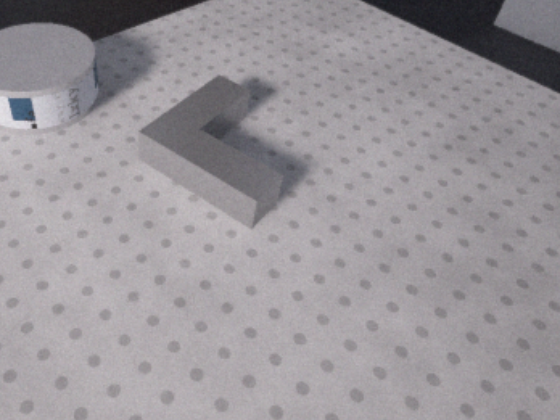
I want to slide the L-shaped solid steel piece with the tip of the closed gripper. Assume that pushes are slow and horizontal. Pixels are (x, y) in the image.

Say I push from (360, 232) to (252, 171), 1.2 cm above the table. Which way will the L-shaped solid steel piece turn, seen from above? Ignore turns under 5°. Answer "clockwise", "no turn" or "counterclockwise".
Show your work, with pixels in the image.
In the image, it goes mostly left.
The center of mass is at (207, 145).
The push's line passes through the center of mass.
Pushing left, through the center of mass, slides it with almost no turn.
Answer: no turn
